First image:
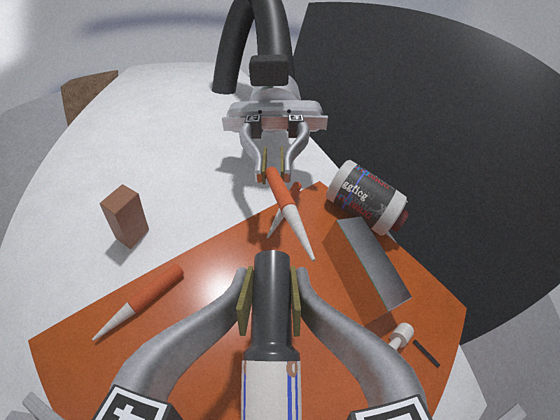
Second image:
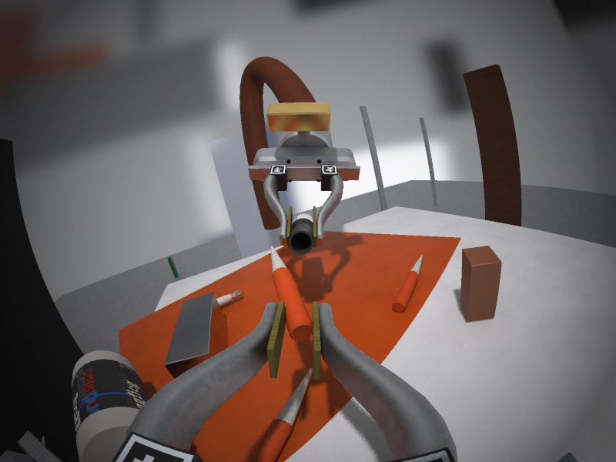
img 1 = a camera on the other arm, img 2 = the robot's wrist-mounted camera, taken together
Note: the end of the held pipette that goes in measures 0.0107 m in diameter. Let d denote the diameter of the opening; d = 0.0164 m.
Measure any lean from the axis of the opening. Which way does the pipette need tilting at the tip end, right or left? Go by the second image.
Right

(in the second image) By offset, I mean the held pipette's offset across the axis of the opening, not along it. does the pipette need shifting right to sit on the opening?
yes

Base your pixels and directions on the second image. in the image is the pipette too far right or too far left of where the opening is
too far left

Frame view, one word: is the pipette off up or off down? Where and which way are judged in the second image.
down

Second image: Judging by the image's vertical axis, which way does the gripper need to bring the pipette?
Up

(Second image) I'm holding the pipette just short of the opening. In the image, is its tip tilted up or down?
Up

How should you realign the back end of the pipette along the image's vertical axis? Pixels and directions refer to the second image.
Tilt it up

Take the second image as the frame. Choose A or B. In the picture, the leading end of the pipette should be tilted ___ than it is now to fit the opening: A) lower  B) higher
A
